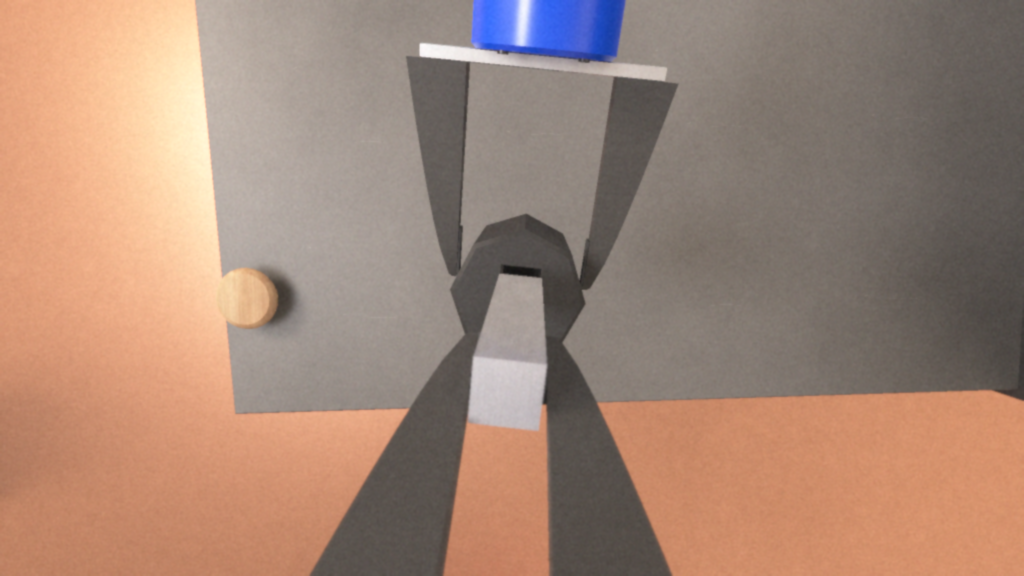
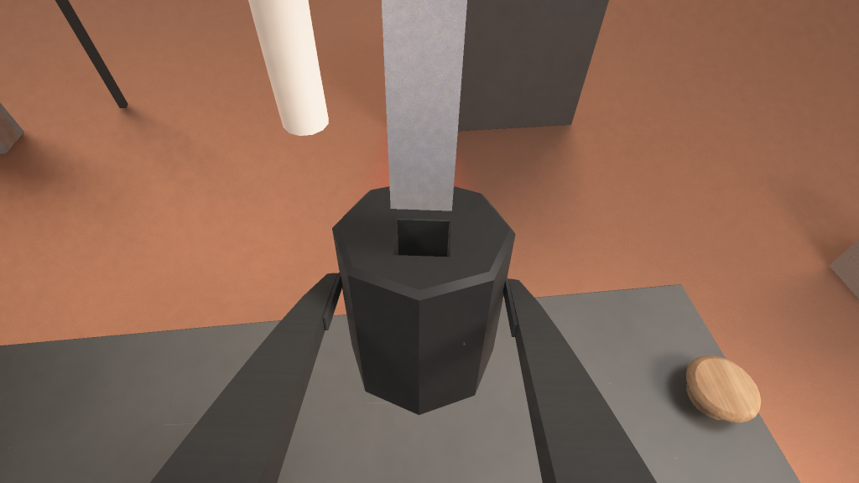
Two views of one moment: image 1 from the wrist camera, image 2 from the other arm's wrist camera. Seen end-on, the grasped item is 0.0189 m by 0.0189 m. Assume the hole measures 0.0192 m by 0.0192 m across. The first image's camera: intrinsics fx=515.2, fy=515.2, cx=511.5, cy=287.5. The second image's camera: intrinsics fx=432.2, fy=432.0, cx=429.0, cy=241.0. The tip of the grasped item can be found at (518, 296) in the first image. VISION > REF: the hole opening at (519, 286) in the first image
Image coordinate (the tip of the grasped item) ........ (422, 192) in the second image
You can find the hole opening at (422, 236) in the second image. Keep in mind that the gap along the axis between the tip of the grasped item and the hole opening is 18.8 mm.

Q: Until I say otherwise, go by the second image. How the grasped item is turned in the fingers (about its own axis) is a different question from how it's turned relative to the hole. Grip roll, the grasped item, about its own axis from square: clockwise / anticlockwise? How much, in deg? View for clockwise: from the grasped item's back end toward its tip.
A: clockwise, 4°
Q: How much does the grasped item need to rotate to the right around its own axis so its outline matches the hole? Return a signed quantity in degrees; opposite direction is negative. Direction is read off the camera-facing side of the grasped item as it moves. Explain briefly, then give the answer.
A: Across its tip, its midline runs from (393, 191) to (451, 193)
Matched to the hole, that would run from (393, 191) to (451, 193)
So it's rolled about 0°
Answer: 0
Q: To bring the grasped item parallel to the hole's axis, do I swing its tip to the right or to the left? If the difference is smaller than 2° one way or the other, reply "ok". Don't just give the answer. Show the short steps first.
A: Tip at (422, 192)
50 mm back along its center line: (425, 25)
If it were straight, that would be at (423, 25)
The difference has a component of 1.3 px to the right
At about 4.03 px/mm, that's 1.3 / 4.03 = 0.3 mm
Its back end leans asin(0.3 / 50) = 0° that way
Answer: ok
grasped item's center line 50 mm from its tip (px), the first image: (514, 332)
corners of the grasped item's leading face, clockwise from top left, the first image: (499, 273), (541, 278), (536, 318), (495, 314)
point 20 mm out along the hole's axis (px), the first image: (518, 297)
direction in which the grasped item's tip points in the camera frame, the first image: [0.04, -0.24, 0.97]
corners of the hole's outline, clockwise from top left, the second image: (397, 218), (449, 220), (449, 256), (392, 254)
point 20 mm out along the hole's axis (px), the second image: (422, 189)
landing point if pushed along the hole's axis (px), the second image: (422, 236)
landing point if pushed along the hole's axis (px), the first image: (519, 286)
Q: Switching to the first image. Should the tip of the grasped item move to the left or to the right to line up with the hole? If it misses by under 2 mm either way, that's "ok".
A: ok
